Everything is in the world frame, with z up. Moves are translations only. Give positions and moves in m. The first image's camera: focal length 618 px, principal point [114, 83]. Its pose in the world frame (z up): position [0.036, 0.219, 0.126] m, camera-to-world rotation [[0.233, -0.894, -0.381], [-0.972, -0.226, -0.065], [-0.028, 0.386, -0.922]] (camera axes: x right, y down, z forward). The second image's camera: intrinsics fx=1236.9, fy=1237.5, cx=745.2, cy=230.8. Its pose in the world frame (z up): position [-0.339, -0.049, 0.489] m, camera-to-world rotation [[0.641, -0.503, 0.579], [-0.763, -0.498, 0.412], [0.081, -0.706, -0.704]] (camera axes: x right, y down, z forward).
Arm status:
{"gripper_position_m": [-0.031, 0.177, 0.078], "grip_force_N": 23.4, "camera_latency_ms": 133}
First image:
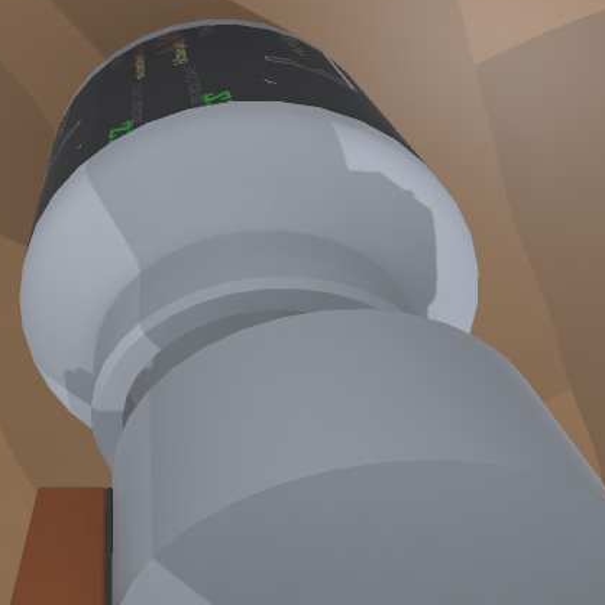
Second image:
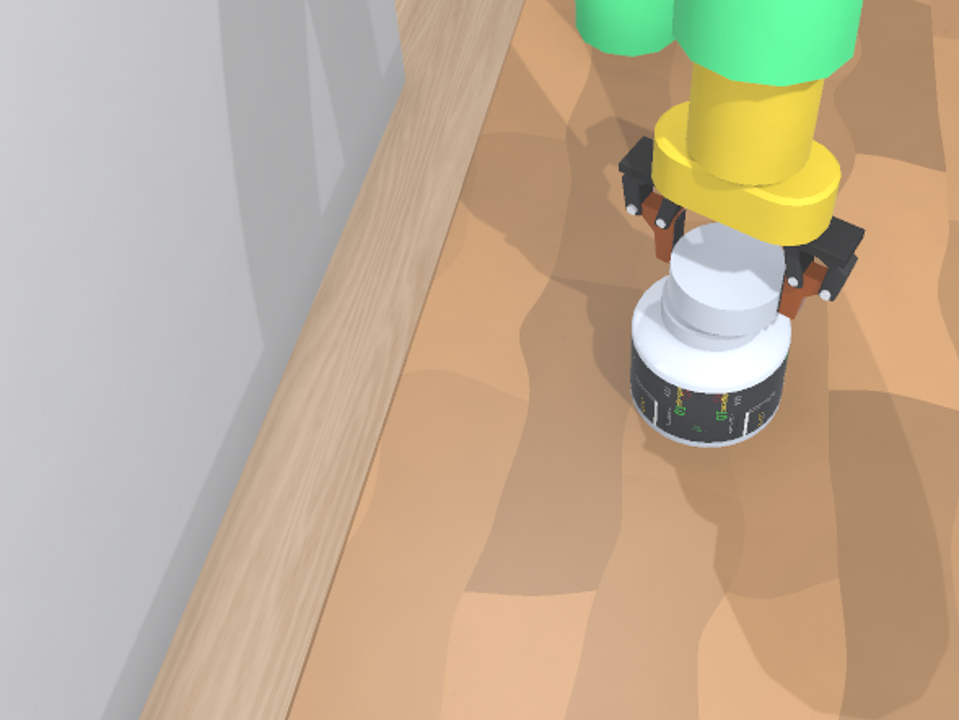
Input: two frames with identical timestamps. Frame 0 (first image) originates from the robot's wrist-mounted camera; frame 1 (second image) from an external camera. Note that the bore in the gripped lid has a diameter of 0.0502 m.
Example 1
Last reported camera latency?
133 ms
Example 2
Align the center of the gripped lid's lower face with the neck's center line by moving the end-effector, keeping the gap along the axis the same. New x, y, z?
[-0.032, 0.182, 0.078]
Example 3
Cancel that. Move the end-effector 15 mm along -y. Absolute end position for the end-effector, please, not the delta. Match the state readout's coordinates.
[-0.031, 0.162, 0.078]
